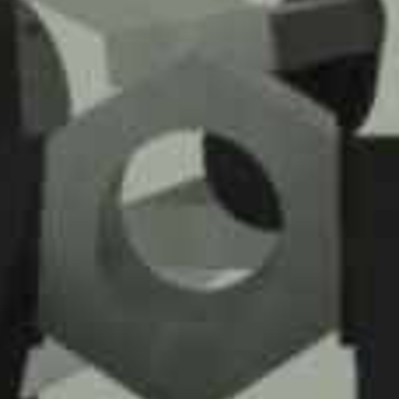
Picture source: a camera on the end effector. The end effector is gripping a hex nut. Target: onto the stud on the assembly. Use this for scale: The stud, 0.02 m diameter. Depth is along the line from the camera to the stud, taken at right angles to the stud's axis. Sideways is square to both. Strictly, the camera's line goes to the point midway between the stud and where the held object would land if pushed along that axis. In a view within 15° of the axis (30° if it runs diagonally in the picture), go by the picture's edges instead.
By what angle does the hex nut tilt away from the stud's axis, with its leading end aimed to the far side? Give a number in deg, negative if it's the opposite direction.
5

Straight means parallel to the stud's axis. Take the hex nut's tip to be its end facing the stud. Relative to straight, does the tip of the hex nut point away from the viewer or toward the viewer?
away

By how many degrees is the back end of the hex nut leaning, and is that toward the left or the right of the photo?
2°, toward the right.

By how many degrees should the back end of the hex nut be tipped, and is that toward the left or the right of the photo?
2°, toward the left.

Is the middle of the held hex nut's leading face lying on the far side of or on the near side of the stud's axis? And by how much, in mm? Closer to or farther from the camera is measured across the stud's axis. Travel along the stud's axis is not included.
far side, 4.7 mm

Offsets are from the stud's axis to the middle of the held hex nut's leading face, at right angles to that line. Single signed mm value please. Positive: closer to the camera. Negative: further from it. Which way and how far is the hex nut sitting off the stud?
-4.7

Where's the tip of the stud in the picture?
(273, 155)

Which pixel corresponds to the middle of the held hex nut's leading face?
(204, 196)

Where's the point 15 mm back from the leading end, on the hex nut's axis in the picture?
(192, 227)

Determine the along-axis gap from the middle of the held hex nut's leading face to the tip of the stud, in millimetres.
13.3 mm

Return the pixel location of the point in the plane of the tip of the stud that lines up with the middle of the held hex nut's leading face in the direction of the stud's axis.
(222, 167)
